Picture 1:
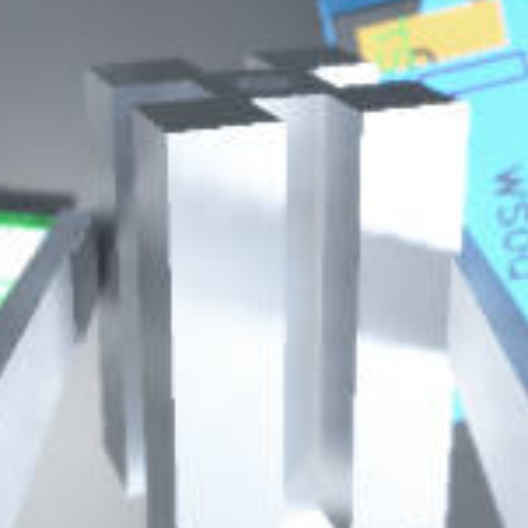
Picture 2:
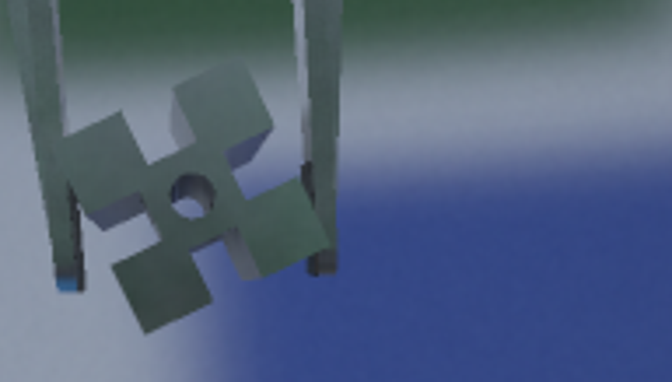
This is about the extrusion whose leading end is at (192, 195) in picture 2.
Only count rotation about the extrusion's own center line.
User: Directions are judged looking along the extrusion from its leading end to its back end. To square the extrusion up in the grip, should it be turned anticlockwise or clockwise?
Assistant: clockwise
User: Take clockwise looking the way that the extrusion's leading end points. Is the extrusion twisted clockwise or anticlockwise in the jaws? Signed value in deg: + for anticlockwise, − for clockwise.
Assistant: -22
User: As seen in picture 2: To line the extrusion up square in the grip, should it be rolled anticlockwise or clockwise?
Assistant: clockwise
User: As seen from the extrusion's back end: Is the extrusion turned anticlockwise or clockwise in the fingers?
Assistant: clockwise
